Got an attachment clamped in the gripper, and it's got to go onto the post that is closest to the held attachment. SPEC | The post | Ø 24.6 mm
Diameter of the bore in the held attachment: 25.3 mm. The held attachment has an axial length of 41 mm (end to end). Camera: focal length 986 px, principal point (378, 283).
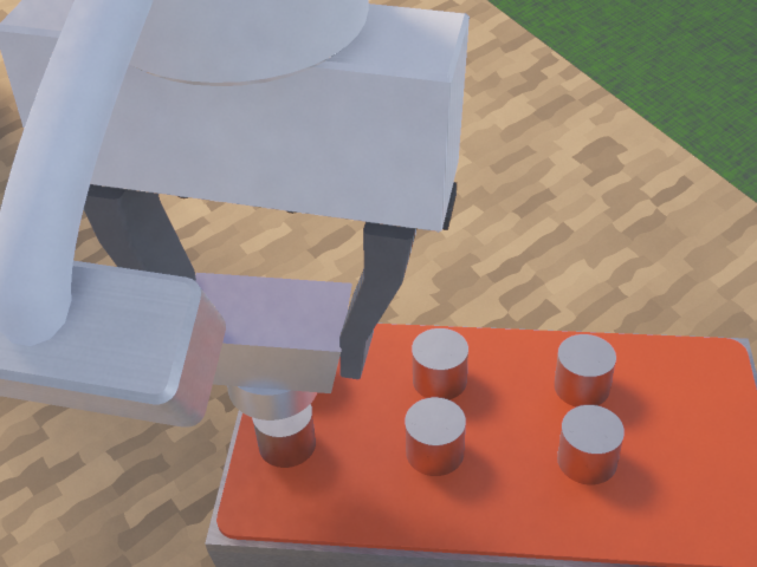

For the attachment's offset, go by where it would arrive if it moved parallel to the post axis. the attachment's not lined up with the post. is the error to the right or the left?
to the left

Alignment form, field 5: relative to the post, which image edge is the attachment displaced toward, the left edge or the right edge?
Left edge

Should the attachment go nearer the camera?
No

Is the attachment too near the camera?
Yes

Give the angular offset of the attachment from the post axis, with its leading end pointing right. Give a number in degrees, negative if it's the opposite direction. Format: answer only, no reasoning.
-2

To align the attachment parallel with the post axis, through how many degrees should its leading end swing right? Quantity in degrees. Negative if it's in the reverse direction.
2

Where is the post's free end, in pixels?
(282, 413)

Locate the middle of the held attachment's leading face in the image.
(273, 384)

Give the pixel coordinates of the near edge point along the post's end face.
(286, 436)

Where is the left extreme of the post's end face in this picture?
(252, 418)

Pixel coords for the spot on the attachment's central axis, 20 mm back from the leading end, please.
(269, 349)

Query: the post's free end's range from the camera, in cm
41.2 cm

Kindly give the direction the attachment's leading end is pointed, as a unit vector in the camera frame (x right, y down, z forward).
[-0.01, 0.72, 0.69]

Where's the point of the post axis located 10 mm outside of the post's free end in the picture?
(279, 397)

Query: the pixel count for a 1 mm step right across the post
2.4

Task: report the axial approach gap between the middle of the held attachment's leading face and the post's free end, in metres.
0.0291

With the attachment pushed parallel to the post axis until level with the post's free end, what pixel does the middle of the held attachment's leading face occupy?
(281, 431)

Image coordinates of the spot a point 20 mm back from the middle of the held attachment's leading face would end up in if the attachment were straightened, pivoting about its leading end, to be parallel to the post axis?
(267, 349)

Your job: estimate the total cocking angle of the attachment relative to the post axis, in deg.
3
